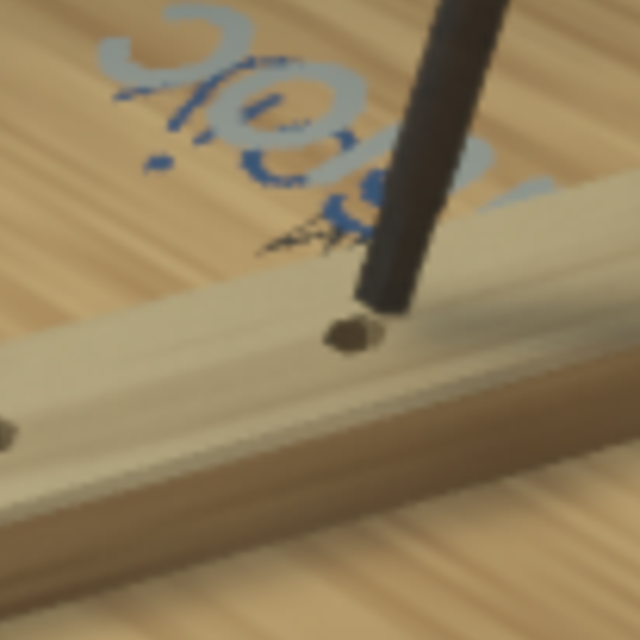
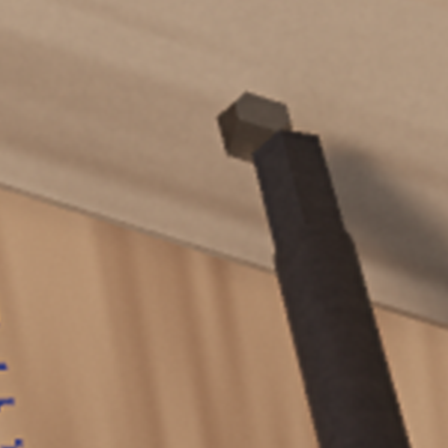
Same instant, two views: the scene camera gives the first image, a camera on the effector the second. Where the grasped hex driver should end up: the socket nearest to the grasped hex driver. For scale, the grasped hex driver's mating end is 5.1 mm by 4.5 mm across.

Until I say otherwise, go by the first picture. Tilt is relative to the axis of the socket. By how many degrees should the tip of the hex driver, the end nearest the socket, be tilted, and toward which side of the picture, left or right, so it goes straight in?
20° to the right
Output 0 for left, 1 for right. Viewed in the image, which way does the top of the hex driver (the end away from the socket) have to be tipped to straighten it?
0
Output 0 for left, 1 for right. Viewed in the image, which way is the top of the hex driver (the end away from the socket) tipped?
1
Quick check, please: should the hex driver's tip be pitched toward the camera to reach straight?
Yes
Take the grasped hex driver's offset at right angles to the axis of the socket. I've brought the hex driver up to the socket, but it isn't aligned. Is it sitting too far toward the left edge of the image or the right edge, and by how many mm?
The right edge, 2.4 mm
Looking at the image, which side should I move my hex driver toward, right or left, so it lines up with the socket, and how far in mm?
Left, 2.4 mm
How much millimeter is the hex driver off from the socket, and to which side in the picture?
2.4 mm to the right
